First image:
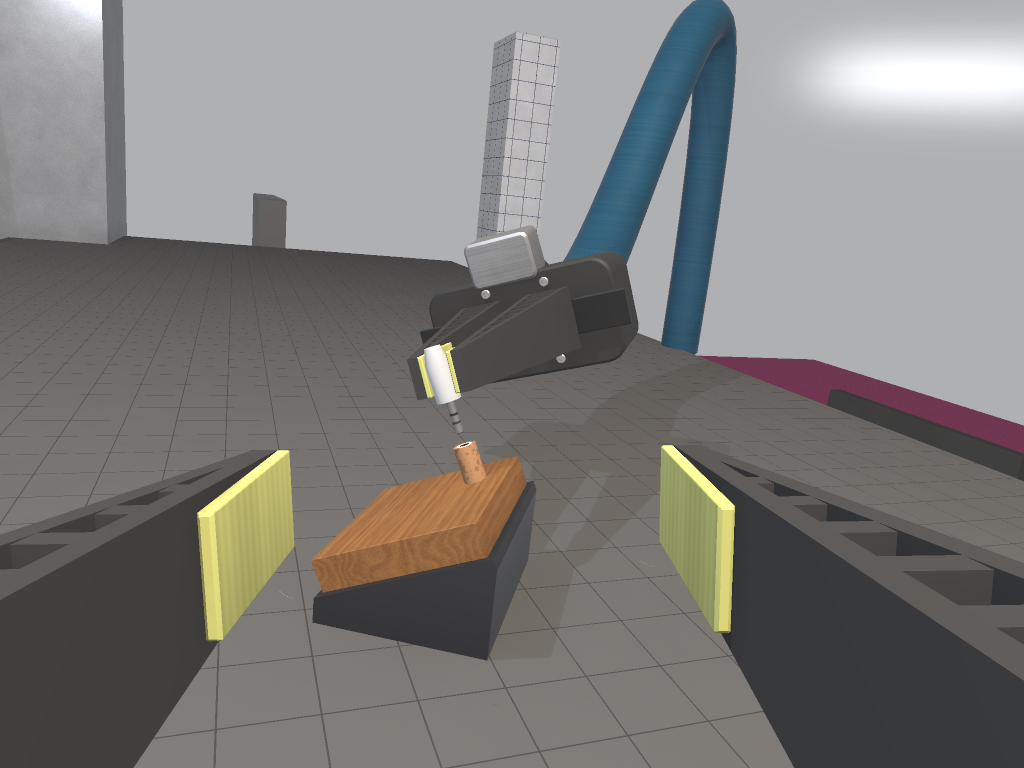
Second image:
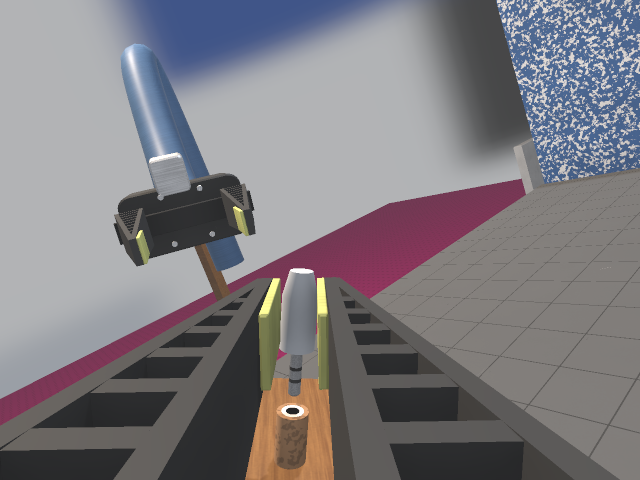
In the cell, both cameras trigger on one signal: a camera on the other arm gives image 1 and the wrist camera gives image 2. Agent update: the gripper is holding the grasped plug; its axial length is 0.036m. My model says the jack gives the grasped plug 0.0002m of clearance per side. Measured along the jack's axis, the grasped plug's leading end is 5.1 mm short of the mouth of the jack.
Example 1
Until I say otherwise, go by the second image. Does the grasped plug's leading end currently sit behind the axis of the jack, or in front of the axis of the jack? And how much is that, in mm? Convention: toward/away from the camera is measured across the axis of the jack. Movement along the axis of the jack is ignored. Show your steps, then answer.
The second image: leading end at (294, 394), jack at (292, 411)
The first image: leading end at (460, 433), jack at (464, 445)
Let g be the gap along the axis, d the offset away from the second image's camera, and s the offset to the right in the second image
s ≈ 0.1 mm
In the second image it looks 4.4 mm out along the axis: 0.87 g + 0.49 d = 4.4
In the first image it looks 5.1 mm out along the axis: 0.98 g - 0.18 d + 0.08 s = 5.1
Solving: g = 5.2 mm, d = -0.2 mm
Answer: In front, 0.2 mm
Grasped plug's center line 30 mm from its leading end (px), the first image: (436, 362)
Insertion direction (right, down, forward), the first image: [0.30, 0.94, 0.14]
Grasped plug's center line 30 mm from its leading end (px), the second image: (300, 292)
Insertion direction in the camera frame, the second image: [-0.07, 0.99, 0.14]
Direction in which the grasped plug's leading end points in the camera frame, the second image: [-0.07, 0.99, 0.14]
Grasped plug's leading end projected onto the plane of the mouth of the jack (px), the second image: (293, 411)
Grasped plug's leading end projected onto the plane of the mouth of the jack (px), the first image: (464, 445)

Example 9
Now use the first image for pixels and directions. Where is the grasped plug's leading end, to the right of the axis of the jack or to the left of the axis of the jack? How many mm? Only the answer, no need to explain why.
0.0 mm
